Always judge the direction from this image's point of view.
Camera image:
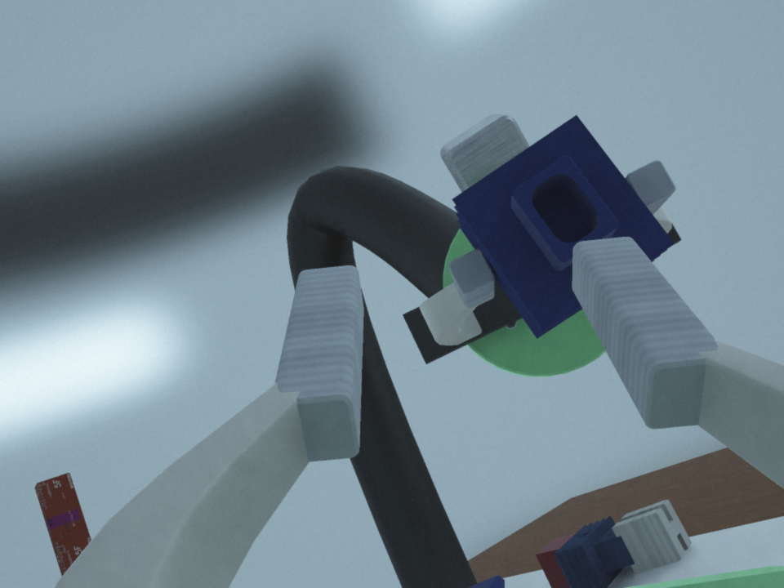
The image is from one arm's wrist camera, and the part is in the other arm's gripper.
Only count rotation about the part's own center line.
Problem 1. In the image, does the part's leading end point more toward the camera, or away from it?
Toward

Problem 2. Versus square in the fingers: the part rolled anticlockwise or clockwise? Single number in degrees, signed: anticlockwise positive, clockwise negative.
8
